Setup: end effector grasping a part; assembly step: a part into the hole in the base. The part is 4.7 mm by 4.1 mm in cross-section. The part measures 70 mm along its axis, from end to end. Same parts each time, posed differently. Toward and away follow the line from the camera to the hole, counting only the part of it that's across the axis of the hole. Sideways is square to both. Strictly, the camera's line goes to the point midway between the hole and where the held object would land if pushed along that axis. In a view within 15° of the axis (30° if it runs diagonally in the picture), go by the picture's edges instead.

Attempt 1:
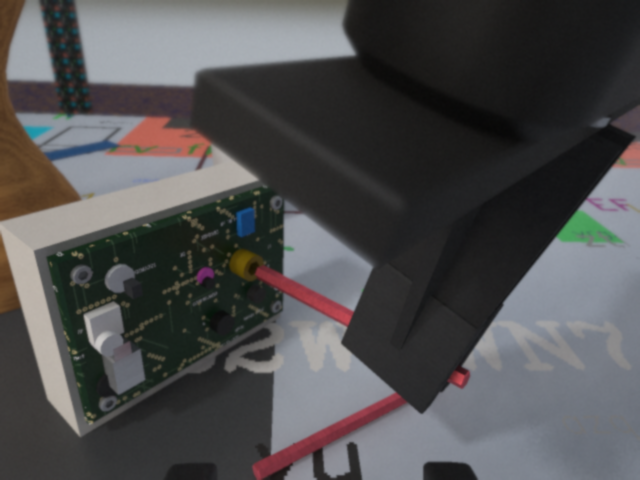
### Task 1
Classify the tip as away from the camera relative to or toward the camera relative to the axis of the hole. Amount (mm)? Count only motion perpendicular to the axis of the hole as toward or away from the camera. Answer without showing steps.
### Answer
0.0 mm
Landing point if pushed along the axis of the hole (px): (253, 268)
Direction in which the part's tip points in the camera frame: [-0.76, -0.32, 0.57]

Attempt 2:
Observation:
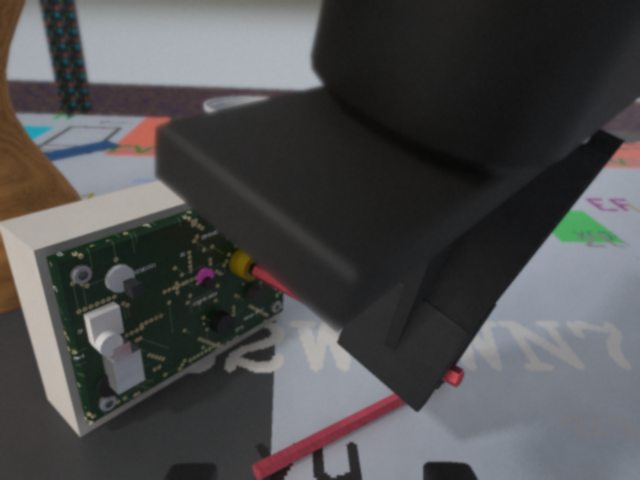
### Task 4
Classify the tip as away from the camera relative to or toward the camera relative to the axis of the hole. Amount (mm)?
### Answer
0.1 mm away
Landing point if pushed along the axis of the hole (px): (253, 268)
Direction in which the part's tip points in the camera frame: [-0.76, -0.33, 0.56]

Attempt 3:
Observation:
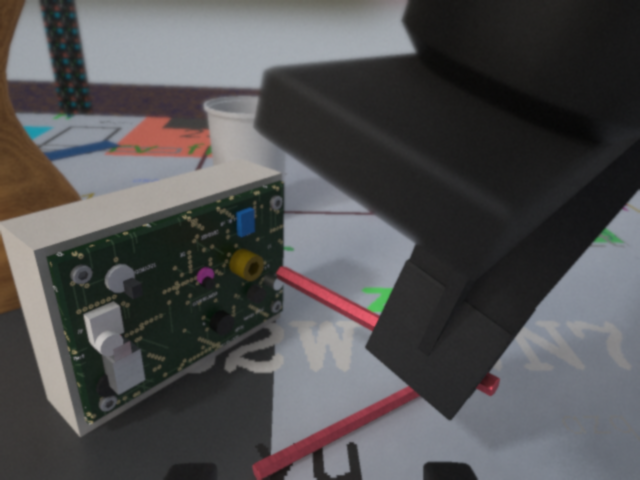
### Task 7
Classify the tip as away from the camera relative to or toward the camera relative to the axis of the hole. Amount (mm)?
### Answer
1.6 mm away
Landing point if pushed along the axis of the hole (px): (260, 262)
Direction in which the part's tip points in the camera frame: [-0.74, -0.34, 0.58]

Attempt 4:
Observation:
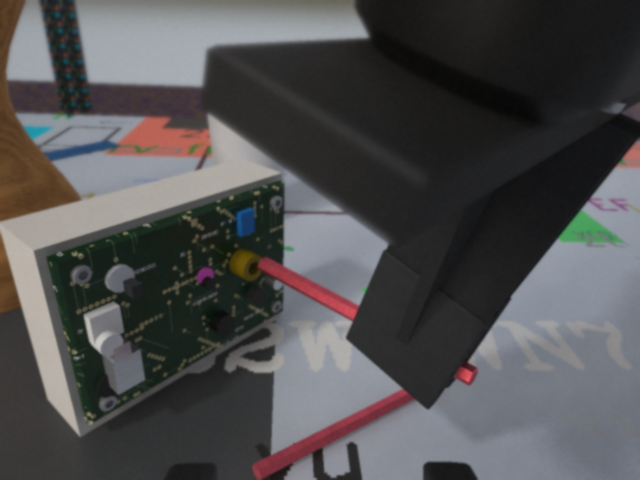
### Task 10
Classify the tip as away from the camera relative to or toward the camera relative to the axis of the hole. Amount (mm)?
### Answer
2.3 mm toward
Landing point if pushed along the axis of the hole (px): (253, 259)
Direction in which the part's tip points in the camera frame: [-0.76, -0.35, 0.55]

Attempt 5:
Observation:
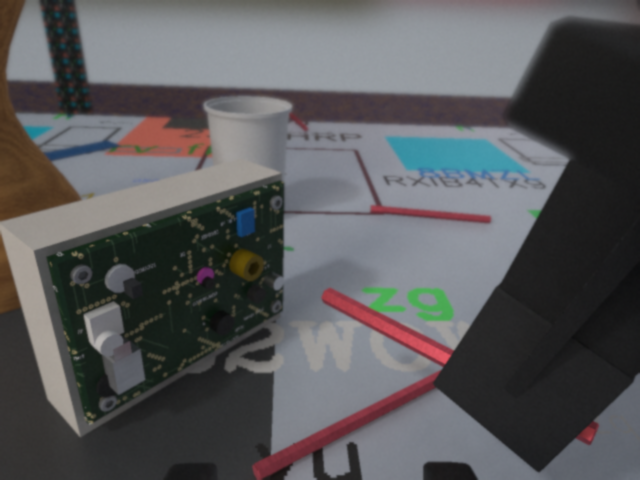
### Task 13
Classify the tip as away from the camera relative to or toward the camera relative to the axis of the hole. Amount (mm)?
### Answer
2.4 mm toward
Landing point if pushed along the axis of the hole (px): (253, 258)
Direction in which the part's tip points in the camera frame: [-0.75, -0.33, 0.58]
